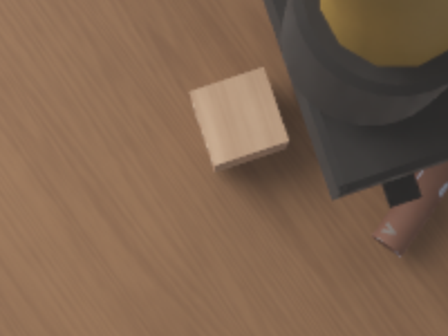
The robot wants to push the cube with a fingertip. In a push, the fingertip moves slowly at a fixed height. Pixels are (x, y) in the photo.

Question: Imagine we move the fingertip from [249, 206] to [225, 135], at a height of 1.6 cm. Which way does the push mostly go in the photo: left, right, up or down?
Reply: up

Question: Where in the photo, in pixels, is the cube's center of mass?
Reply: [238, 121]

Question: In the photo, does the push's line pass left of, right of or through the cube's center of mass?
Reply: Left of it

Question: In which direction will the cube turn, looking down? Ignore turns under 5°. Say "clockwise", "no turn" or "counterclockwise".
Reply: clockwise
